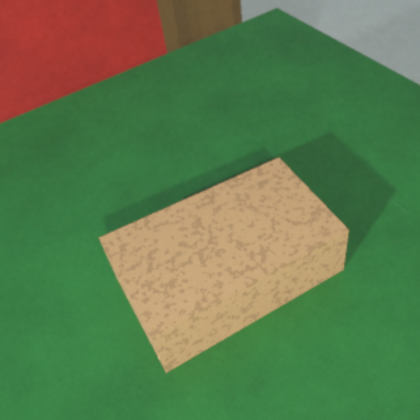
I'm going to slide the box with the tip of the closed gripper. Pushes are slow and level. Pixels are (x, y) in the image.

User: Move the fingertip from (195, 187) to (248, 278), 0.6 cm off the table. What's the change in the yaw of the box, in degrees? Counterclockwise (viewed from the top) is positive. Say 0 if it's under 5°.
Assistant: -17
